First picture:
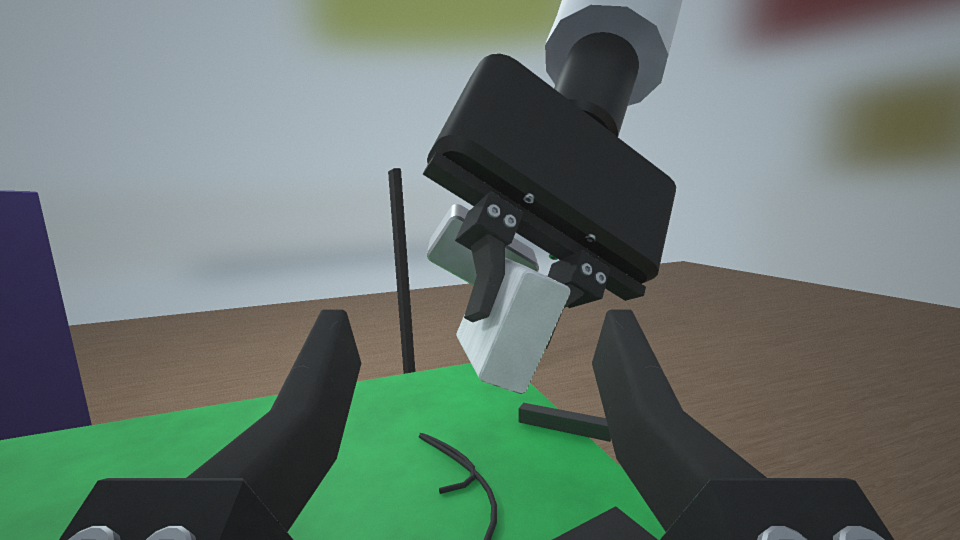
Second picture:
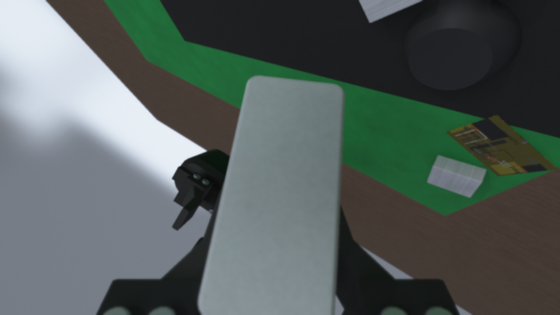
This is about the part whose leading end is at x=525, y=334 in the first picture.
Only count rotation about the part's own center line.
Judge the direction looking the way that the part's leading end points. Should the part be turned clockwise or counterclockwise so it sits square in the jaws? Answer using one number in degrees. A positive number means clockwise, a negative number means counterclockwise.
-8
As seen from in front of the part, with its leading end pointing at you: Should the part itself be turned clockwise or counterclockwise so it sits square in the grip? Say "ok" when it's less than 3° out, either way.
clockwise
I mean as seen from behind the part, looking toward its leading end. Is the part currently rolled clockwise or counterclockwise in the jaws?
clockwise
